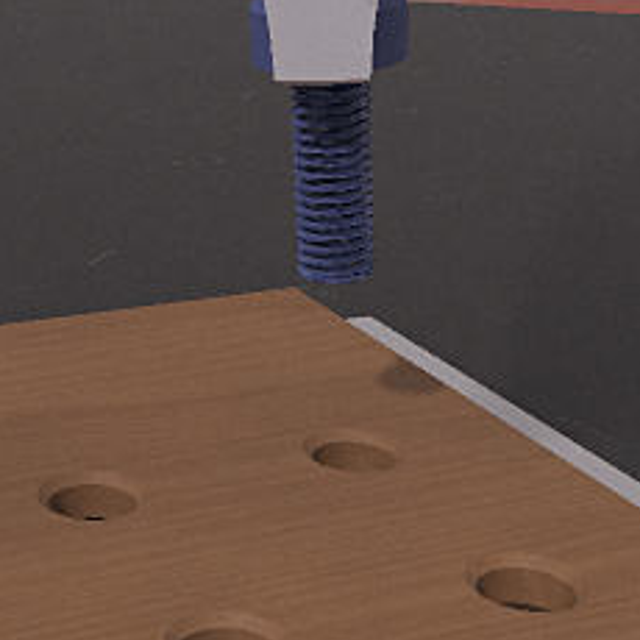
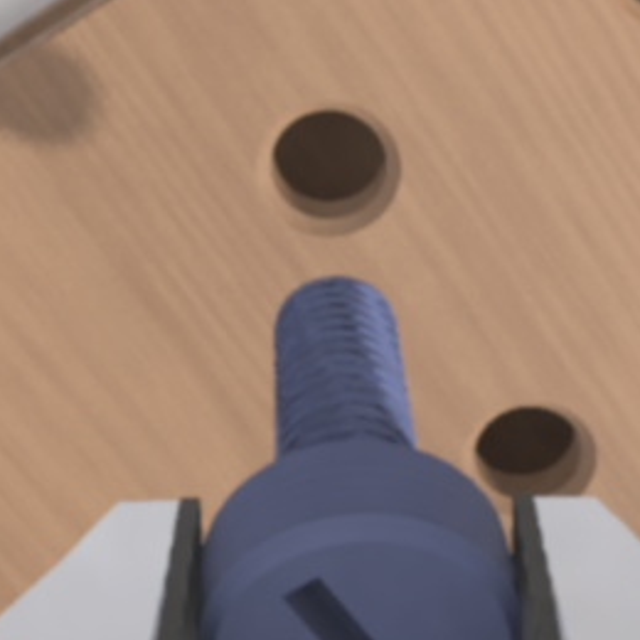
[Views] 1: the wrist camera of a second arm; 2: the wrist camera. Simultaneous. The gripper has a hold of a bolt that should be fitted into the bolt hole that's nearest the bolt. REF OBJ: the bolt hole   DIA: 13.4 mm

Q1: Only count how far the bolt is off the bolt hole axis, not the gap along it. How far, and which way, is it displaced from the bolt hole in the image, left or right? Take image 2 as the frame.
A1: 0.6 mm right

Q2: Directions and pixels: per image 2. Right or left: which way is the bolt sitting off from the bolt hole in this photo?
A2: right

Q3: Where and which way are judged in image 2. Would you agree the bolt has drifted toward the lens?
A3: No

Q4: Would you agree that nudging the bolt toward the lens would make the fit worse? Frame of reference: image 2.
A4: No

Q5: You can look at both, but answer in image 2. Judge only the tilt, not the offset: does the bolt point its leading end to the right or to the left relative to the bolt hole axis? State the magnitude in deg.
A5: left, 2°

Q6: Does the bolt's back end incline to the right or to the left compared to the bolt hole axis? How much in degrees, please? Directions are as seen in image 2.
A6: right, 2°

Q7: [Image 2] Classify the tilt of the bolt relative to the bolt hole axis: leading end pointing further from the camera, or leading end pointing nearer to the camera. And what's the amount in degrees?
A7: nearer, 5°

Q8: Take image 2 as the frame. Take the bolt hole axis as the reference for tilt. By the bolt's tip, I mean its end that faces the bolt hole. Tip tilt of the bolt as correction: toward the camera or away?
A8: As correction, the tip should be tilted 5° away from the camera.

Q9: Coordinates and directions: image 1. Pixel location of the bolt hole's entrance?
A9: (354, 450)

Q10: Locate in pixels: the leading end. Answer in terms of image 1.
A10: (335, 271)

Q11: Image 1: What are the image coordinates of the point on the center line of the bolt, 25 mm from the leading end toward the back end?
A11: (331, 113)

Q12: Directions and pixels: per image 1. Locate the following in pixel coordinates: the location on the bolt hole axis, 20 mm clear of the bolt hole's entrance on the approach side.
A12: (363, 332)

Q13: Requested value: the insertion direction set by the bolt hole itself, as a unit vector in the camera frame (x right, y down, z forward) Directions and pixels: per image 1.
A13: [-0.01, 0.94, 0.34]

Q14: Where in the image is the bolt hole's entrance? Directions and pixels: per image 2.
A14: (328, 169)

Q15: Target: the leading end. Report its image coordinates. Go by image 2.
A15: (334, 326)

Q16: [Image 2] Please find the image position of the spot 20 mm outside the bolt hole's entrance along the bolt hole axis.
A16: (328, 239)

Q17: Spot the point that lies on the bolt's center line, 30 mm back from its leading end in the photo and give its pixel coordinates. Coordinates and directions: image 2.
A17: (352, 534)

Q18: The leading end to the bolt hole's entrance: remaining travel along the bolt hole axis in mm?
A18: 29.8 mm

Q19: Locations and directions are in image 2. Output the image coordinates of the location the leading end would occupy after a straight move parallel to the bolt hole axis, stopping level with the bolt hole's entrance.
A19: (334, 209)

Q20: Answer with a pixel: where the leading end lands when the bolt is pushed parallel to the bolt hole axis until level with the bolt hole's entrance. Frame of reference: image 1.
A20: (323, 448)

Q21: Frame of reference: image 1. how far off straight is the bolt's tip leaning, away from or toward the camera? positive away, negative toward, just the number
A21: +2°
